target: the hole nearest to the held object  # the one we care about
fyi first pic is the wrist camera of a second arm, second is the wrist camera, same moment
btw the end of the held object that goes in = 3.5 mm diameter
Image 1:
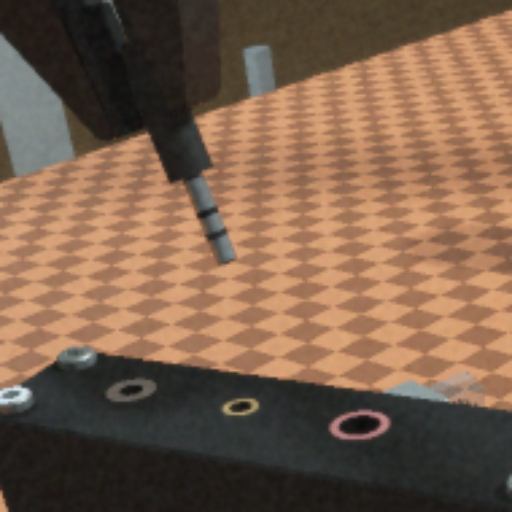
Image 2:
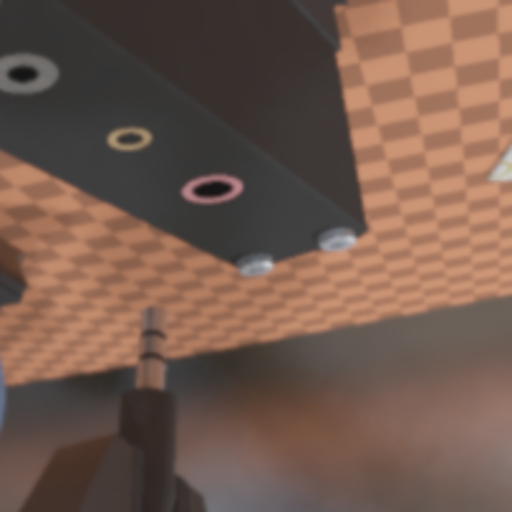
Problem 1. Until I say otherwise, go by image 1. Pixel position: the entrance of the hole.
[240, 407]

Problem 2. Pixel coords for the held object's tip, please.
[228, 263]

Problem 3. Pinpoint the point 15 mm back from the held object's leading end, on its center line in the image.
[189, 168]

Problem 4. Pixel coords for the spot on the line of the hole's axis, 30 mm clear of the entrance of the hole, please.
[209, 234]

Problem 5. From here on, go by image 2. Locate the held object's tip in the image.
[154, 310]

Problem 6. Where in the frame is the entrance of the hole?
[129, 138]

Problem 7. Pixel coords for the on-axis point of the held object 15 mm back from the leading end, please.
[148, 408]

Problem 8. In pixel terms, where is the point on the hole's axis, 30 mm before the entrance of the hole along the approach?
[144, 342]

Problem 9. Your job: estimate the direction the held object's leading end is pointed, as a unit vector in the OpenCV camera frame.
[-0.03, -0.77, 0.64]

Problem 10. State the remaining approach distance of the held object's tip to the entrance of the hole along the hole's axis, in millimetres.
25 mm

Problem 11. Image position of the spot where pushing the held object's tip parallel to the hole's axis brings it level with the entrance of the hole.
[141, 142]

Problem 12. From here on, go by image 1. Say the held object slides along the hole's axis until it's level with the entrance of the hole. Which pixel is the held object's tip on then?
[253, 407]

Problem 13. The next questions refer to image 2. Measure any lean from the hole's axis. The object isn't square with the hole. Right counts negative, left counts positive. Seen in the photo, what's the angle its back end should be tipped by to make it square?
-7°

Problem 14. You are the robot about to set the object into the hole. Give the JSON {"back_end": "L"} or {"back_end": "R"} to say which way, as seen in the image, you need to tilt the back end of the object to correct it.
{"back_end": "R"}

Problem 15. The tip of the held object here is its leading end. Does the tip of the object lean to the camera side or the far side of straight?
It leans to the far side, by 18°.

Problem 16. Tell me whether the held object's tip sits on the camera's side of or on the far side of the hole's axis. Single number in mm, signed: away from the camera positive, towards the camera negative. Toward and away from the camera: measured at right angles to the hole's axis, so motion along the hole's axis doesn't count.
1

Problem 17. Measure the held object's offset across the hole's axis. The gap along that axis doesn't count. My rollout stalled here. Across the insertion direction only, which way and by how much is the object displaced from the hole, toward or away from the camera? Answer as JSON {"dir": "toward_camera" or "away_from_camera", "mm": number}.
{"dir": "away_from_camera", "mm": 1}

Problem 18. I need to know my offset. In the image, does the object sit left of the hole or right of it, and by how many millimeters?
Right of it, 2 mm

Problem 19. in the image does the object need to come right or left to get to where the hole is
left

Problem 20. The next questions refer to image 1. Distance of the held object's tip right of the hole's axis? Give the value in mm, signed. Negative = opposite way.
2

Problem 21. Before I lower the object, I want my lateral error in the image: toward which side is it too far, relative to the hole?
The right.
